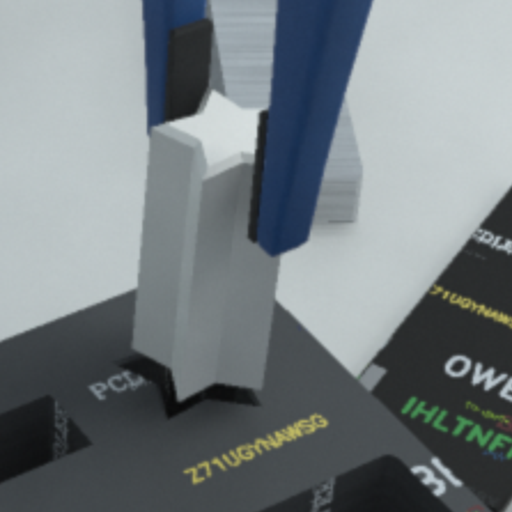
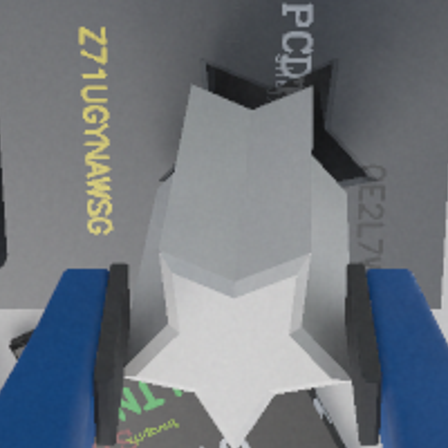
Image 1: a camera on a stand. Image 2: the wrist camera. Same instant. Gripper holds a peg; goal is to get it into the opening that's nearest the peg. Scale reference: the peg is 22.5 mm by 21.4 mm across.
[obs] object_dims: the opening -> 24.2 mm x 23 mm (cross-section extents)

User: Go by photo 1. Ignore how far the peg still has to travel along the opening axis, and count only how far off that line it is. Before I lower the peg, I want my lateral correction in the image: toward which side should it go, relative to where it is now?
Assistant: The left.
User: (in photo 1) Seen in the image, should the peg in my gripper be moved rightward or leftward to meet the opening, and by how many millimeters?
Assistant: Leftward, 1 mm
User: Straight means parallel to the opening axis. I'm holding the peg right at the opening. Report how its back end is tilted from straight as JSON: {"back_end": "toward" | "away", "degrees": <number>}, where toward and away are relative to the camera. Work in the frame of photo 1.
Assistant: {"back_end": "toward", "degrees": 2}
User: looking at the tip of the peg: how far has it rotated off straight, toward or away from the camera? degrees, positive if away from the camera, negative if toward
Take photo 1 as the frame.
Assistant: +2°
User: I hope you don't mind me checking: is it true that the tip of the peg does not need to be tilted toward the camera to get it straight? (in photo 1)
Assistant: No
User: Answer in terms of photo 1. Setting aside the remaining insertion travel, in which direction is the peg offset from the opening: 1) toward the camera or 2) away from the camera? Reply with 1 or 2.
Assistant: 1
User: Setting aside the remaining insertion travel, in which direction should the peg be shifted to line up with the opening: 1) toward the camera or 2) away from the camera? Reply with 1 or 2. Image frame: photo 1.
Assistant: 2
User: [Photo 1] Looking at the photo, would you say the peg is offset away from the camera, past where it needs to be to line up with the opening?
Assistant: No
